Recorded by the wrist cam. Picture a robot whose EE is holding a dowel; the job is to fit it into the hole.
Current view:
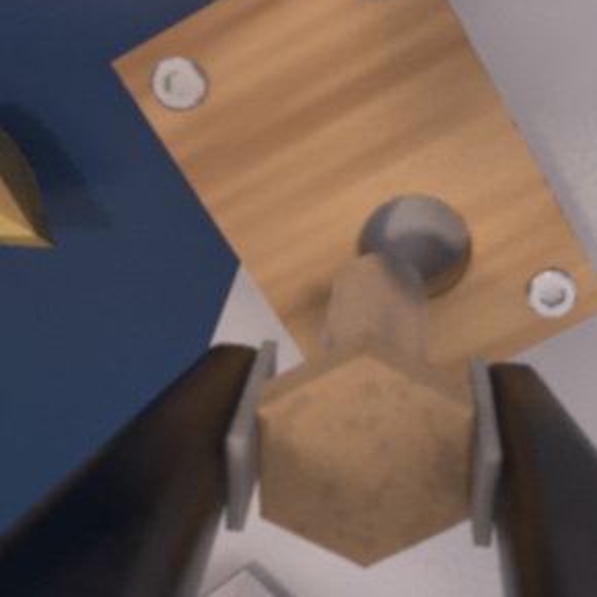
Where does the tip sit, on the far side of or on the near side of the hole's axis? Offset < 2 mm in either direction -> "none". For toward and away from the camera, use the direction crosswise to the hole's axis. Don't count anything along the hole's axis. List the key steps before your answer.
Tip at (379, 294), hole at (415, 251)
Gap along the axis ≈ 4.1 mm
Pushed straight in, it lands at (381, 281)
Its miss has a component of 31.3 px to the far side
Scale that way ≈ 7.96 px/mm
Offset = 31.3 / 7.96 = 3.9 mm
Answer: Far side
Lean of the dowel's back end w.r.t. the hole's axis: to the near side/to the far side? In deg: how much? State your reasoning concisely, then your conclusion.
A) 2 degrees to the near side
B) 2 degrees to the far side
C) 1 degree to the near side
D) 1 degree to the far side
If it were straight, the dowel would be seen about 22° from end-on
It's seen about 24° from end-on
Its back end leans 24 - 22 = 2° to the far side, so its tip points to the near side
Answer: B
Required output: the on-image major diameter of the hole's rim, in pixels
113 px
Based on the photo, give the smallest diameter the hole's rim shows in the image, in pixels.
105 px
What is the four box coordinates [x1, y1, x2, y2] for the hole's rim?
[359, 198, 471, 303]
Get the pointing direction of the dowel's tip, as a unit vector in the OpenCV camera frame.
[-0.01, -0.34, 0.94]
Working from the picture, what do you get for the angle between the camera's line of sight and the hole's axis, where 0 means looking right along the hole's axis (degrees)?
20 degrees
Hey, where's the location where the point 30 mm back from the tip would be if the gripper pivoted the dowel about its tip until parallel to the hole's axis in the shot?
(368, 424)
